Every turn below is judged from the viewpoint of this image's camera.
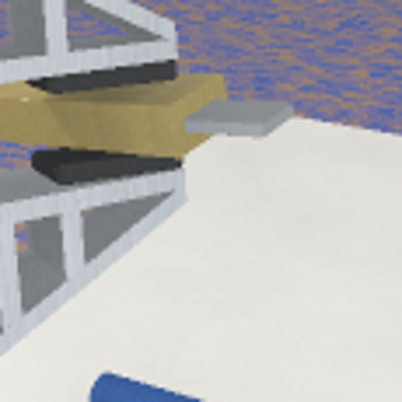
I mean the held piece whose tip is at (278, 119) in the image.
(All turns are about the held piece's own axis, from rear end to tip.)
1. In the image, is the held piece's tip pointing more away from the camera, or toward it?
toward
